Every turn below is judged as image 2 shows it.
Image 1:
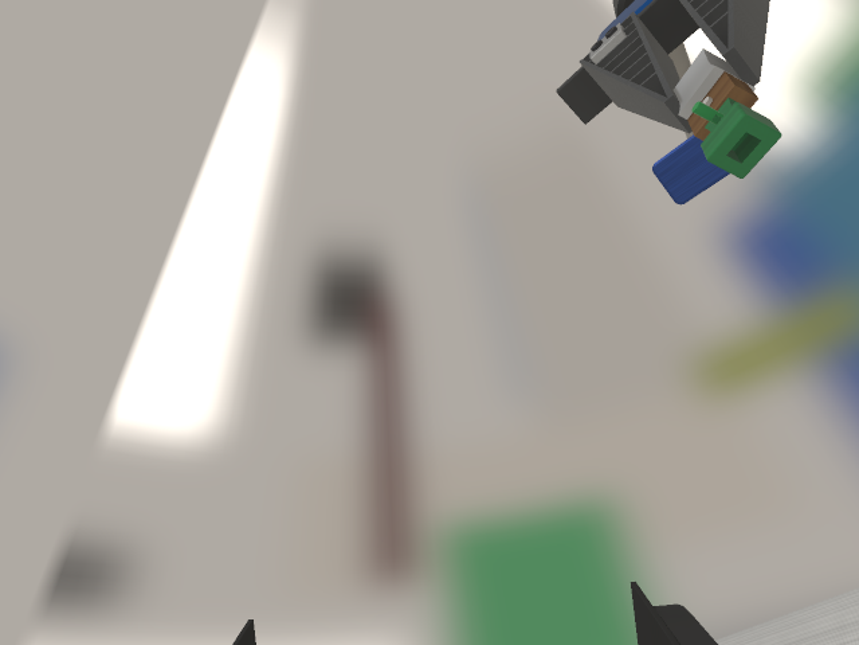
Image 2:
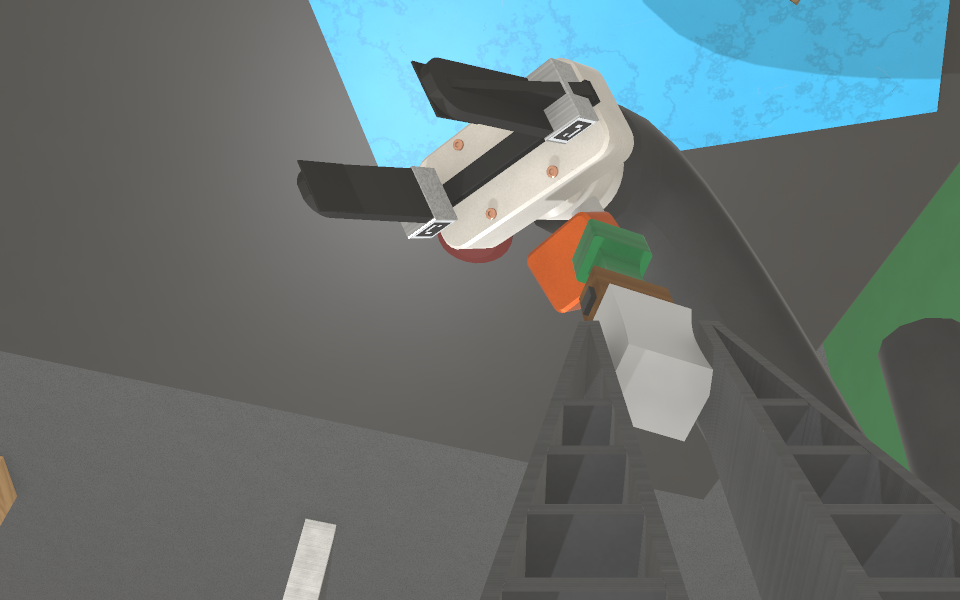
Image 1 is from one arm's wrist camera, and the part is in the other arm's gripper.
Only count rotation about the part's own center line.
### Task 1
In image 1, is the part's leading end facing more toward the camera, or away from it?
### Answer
toward
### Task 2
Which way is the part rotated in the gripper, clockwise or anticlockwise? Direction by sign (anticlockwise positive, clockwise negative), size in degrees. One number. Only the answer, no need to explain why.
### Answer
-19
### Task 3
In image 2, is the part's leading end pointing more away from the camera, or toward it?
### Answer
away
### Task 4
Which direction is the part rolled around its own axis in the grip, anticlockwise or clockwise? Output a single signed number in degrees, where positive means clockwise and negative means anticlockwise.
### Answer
19
